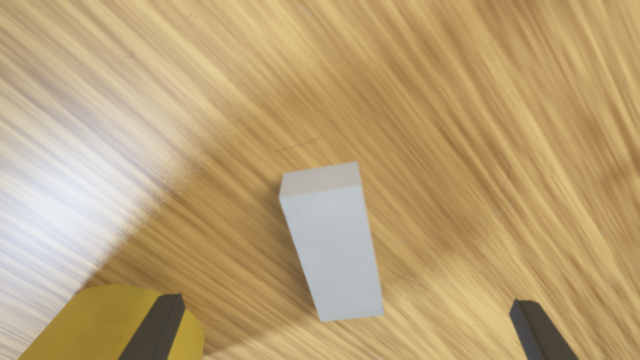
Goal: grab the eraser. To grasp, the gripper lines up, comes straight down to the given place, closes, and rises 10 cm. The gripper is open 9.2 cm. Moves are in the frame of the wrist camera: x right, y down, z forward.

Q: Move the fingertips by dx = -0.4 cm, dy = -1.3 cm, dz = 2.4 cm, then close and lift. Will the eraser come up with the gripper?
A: Yes.

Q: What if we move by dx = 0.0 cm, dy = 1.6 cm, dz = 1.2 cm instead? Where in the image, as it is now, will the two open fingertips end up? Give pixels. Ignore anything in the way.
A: (196, 340) and (492, 346)

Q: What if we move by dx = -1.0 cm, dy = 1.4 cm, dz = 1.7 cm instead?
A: (170, 327) and (456, 332)
